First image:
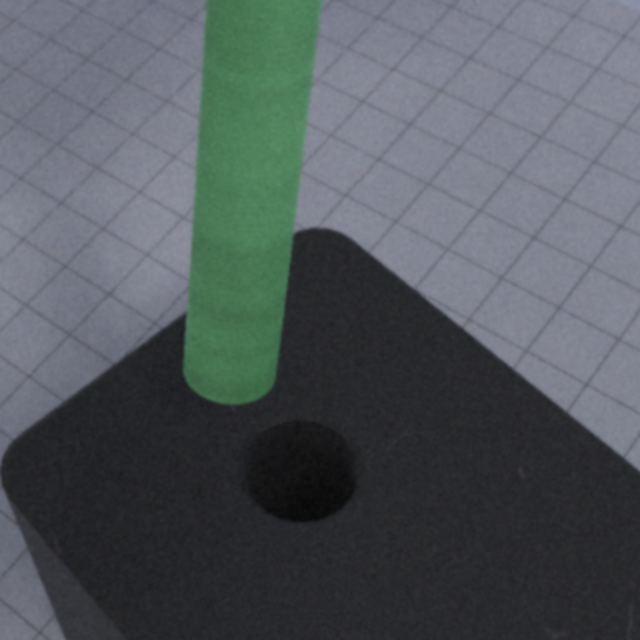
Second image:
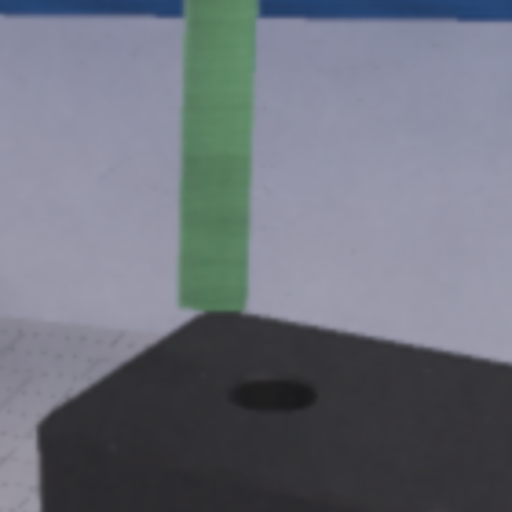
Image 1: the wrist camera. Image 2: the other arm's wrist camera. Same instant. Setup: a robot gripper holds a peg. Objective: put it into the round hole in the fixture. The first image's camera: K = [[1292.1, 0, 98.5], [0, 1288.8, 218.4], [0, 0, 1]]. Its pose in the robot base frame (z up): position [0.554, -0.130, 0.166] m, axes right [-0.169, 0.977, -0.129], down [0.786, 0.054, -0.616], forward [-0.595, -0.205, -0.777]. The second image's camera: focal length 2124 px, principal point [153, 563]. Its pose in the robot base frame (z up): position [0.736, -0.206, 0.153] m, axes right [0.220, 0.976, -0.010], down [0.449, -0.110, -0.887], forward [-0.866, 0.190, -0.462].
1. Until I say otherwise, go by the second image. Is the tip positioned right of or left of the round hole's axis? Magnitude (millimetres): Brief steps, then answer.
Tip at [212, 307], round hole at [273, 392]
Gap along the axis ≈ 10.7 mm
Pushed straight in, it lands at [211, 385]
Its miss has a component of 61.6 px left
Scale that way ≈ 7.74 px/mm
Offset = 61.6 / 7.74 = 8.0 mm
Answer: 8.0 mm left
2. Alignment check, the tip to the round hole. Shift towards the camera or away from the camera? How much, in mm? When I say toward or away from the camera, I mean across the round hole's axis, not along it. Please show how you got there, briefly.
The second image: tip at [212, 307], round hole at [273, 392]
The first image: tip at [229, 370], round hole at [300, 467]
Let g be the gap along the axis, d the offset away from the second image's camera, and s the offset to the right in the second image
s ≈ -8.0 mm
In the second image it looks 10.7 mm out along the axis: 0.92 g + 0.39 d + 0.01 s = 10.7
In the first image it looks 9.2 mm out along the axis: 0.46 g + 0.83 d - 0.31 s = 9.2
Solving: g = 10.8 mm, d = 2.1 mm
Answer: 2.1 mm towards
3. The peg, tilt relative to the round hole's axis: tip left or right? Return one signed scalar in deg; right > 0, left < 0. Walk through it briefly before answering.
Tip at [212, 307]
30 mm back along its center line: [219, 66]
If it were straight, that would be at [212, 74]
The difference has a component of 5.2 px right
At about 8.15 px/mm, that's 5.2 / 8.15 = 0.6 mm
Its tail end leans asin(0.6 / 30) = 1° that way, so its tip points left
Answer: -1
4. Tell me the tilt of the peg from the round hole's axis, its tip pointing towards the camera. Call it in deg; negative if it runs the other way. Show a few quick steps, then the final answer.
If it were straight, the peg would be seen about 69° from end-on
It's seen about 84° from end-on
Its tail end leans 84 - 69 = 15° away from the camera, so its tip points towards the camera
Answer: 15
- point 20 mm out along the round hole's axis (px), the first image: [298, 363]
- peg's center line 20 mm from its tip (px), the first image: [244, 210]
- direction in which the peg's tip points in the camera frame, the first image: [0.00, 0.78, 0.62]
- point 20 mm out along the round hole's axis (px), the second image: [276, 243]
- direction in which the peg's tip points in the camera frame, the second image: [-0.02, 0.98, 0.22]
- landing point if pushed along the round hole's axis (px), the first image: [234, 424]
